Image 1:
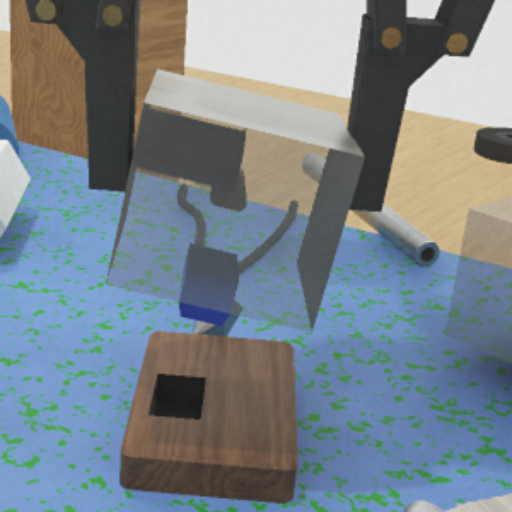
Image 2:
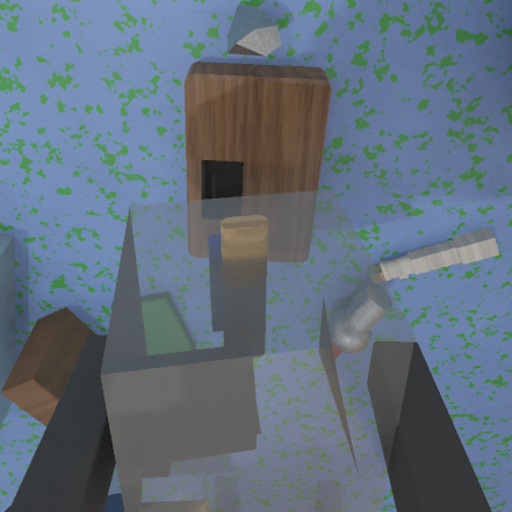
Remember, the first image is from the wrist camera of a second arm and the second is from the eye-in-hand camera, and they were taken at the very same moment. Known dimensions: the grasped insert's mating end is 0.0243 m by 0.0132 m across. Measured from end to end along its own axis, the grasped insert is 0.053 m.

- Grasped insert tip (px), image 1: (201, 308)
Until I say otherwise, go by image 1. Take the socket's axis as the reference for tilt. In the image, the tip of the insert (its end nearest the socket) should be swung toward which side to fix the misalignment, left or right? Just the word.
right
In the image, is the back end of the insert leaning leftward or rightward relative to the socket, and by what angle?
Rightward, 10°
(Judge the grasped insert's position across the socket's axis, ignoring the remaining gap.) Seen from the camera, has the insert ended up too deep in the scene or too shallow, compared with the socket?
Too shallow
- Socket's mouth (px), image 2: (221, 191)
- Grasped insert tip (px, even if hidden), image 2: (231, 260)
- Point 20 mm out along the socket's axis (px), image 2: (216, 232)
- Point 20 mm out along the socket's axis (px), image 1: (182, 330)
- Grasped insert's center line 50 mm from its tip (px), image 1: (249, 119)
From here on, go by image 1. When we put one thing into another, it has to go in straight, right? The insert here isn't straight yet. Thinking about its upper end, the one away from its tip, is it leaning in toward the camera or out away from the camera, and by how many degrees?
Out away from the camera, 4 degrees.
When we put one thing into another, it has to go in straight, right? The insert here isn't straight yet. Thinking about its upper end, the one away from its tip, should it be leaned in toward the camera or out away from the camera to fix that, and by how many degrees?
In toward the camera, 4 degrees.
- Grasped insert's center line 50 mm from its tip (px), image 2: (259, 451)
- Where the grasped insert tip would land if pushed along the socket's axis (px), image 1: (195, 401)
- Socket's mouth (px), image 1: (178, 395)
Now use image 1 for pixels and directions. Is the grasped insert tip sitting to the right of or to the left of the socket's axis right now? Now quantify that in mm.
Right, 4.8 mm
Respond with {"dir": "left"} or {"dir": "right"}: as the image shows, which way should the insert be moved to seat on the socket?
{"dir": "left"}
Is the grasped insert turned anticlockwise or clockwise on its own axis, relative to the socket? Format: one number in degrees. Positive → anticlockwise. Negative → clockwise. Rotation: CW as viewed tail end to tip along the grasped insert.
2
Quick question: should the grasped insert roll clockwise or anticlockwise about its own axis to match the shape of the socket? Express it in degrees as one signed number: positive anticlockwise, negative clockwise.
-2
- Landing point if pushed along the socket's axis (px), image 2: (235, 198)
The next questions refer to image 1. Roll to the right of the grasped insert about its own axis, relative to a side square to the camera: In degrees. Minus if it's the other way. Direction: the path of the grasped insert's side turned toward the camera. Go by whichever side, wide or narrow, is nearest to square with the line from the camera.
4
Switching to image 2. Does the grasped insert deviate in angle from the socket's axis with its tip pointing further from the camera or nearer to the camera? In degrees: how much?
Further, 5°
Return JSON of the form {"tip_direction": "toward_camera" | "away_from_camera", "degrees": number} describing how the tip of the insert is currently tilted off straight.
{"tip_direction": "away_from_camera", "degrees": 5}
